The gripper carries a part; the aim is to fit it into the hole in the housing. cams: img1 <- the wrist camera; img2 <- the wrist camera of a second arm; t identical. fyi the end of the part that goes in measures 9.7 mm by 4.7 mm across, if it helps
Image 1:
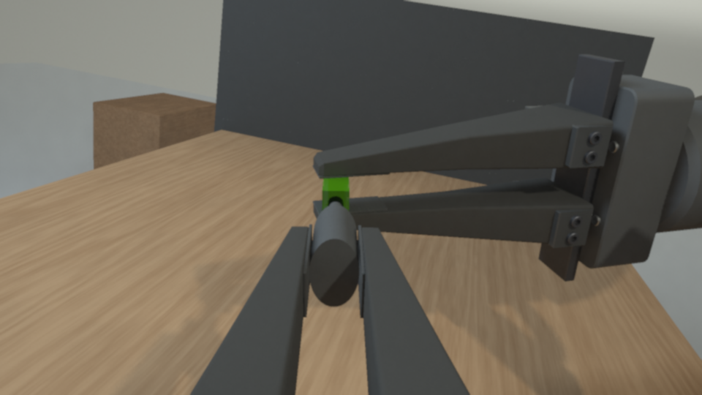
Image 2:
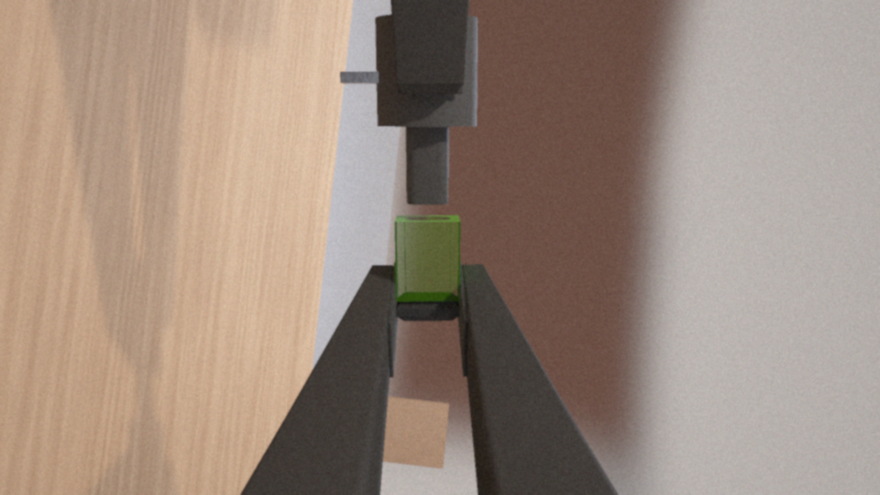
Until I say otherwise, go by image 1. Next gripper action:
It's lined up and straight, so guide it straight in.
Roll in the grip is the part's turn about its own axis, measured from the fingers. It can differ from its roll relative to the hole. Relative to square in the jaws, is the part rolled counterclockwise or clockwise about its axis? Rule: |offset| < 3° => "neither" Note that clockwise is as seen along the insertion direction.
neither
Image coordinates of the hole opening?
[335, 209]
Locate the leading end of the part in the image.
[335, 213]
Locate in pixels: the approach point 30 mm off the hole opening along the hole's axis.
[334, 249]
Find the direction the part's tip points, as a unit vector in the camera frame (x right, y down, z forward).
[-0.03, -0.39, 0.92]
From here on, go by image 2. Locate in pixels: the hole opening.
[427, 218]
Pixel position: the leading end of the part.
[427, 203]
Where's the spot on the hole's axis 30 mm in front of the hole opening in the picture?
[426, 85]
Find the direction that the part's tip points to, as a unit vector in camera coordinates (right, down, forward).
[0.00, 0.98, 0.20]
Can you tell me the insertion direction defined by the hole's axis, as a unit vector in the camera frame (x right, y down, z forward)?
[0.00, 0.98, 0.20]
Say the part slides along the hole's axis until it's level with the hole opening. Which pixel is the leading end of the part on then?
[427, 218]
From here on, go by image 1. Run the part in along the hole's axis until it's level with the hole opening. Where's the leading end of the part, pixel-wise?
[335, 209]
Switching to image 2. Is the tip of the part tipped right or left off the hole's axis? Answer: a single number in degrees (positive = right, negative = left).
0
